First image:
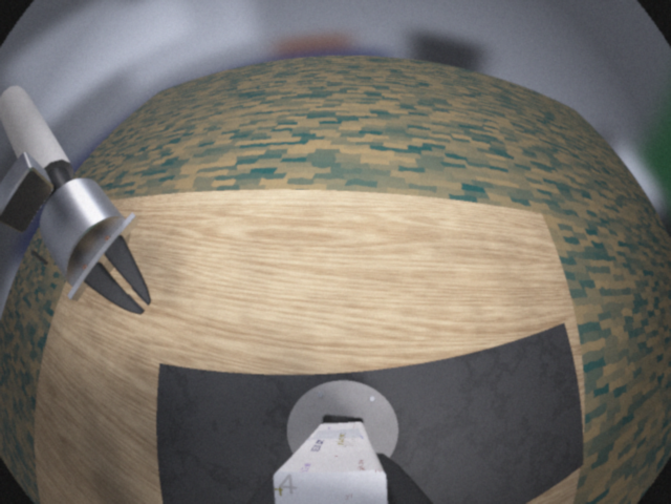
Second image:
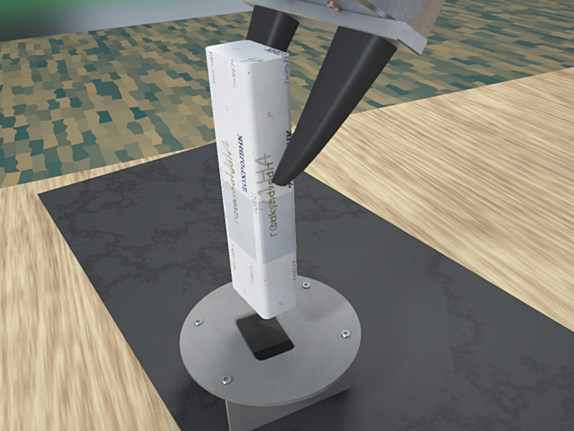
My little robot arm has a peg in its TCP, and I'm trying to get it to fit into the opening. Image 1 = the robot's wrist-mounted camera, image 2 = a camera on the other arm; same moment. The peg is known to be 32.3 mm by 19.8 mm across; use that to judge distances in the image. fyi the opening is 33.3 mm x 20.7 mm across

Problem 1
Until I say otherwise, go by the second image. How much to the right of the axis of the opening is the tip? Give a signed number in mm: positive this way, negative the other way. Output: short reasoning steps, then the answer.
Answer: Tip at [264, 294], opening at [264, 332]
Gap along the axis ≈ 23.7 mm
Pushed straight in, it lands at [267, 330]
Its miss has a component of 3.3 px right
Scale that way ≈ 1.96 px/mm
Offset = 3.3 / 1.96 = 1.7 mm
So: 1.7

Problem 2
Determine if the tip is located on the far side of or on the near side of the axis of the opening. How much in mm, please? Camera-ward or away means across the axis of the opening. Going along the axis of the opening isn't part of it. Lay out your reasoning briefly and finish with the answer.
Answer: Tip at [264, 294], opening at [264, 332]
Gap along the axis ≈ 23.7 mm
Pushed straight in, it lands at [267, 330]
Its miss has a component of 1.6 px to the far side
Scale that way ≈ 1.38 px/mm
Offset = 1.6 / 1.38 = 1.2 mm
So: 1.2 mm to the far side

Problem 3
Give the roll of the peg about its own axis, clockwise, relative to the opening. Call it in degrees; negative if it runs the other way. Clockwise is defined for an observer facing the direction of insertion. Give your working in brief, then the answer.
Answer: Across its tip, its midline runs from [247, 302] to [281, 286]
Matched to the opening, that would run from [245, 300] to [283, 288]
So it's rolled about 9° counterclockwise
So: -9
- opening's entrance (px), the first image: [342, 428]
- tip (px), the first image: [341, 435]
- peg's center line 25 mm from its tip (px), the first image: [340, 442]
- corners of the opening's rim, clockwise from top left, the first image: [323, 414], [363, 418], [361, 441], [320, 437]
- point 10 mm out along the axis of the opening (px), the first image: [341, 430]
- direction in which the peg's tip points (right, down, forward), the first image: [0.05, 0.53, 0.84]
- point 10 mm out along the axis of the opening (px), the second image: [263, 317]
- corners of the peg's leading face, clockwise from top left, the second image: [230, 285], [264, 270], [300, 303], [265, 320]
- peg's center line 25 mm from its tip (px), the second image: [261, 252]
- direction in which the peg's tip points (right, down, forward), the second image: [0.03, 0.86, 0.52]
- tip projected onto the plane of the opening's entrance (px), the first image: [342, 430]

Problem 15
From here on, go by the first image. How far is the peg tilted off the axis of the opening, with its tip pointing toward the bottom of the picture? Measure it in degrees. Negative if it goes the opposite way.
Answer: 0

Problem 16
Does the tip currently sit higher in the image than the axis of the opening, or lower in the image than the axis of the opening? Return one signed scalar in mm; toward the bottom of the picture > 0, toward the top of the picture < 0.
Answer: 2.0

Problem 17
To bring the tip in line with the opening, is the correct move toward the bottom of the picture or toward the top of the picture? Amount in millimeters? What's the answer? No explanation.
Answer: 2.0 mm up
